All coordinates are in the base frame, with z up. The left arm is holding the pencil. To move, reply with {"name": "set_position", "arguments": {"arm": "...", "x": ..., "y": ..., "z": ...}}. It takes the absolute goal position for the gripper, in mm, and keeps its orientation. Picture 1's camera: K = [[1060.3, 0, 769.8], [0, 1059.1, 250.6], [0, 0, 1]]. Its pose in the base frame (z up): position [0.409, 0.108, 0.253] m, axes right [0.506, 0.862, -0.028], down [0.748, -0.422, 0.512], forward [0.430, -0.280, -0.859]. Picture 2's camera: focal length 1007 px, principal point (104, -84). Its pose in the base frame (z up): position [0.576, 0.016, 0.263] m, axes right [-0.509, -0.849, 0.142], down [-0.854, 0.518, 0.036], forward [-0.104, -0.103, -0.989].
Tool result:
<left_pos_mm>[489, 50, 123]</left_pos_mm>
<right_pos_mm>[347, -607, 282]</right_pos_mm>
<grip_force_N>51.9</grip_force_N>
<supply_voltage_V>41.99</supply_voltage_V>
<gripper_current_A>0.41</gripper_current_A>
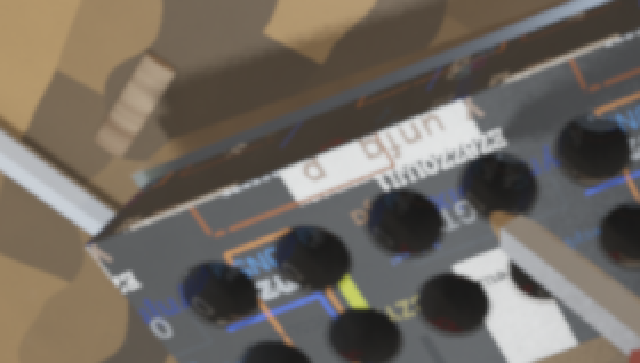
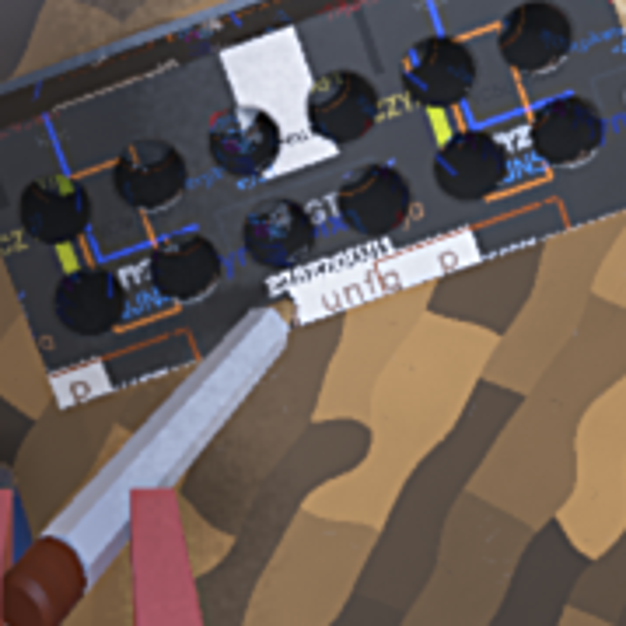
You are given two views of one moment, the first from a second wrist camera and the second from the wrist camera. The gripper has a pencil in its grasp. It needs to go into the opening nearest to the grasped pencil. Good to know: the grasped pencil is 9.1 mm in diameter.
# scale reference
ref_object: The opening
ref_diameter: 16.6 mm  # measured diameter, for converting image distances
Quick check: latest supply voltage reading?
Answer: 41.99 V

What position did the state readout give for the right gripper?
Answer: [347, -607, 282]

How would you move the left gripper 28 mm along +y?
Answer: {"name": "set_position", "arguments": {"arm": "left", "x": 489, "y": 78, "z": 123}}

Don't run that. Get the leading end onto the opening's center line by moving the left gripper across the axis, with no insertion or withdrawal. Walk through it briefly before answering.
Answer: Now at [489, 50, 123]
Move by [3, -3, 0]
x: 489 + 3 = 492
y: 50 - 3 = 47
z: 123 + 0 = 123
=> {"name": "set_position", "arguments": {"arm": "left", "x": 492, "y": 47, "z": 123}}
